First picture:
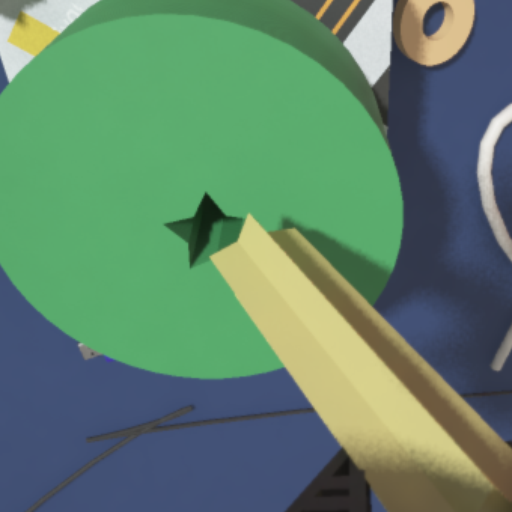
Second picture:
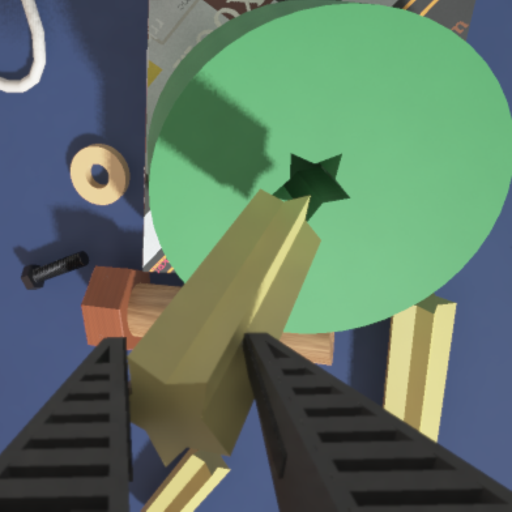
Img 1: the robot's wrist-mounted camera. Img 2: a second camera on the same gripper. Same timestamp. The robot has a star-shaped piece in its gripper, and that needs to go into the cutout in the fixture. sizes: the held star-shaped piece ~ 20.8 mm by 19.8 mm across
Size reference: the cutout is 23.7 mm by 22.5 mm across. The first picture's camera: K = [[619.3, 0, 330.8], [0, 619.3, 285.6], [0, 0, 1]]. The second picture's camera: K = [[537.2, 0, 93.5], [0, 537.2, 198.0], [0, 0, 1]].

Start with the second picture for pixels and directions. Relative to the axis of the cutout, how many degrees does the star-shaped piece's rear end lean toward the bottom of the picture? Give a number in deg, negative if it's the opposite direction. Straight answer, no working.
1
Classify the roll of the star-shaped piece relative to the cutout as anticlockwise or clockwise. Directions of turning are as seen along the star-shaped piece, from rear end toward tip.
Anticlockwise
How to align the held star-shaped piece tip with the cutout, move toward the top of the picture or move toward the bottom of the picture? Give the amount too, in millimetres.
Up, 4.8 mm
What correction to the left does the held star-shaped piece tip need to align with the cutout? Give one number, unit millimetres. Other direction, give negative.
-11.8
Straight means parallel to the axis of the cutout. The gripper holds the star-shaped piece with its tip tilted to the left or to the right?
The tip is tilted to the right.
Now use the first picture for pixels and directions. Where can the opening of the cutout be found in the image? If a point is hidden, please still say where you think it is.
(212, 235)
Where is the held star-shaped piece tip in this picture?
(255, 254)
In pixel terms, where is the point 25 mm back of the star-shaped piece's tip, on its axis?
(304, 314)
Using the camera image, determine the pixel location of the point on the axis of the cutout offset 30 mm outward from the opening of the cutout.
(198, 311)
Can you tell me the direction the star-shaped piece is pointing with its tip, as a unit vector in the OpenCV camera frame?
[-0.48, -0.51, 0.71]
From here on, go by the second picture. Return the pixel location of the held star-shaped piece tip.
(282, 222)
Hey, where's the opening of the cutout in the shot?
(311, 185)
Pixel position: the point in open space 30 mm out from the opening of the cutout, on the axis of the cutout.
(347, 228)
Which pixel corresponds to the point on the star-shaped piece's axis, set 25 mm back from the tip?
(257, 262)
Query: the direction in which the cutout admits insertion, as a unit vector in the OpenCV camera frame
[0.08, -0.37, 0.92]
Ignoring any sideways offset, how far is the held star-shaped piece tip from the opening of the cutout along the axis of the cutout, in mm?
16.4 mm
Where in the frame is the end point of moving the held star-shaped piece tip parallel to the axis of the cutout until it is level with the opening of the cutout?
(268, 199)
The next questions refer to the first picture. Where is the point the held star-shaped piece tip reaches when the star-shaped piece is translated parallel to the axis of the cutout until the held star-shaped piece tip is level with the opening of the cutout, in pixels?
(258, 217)
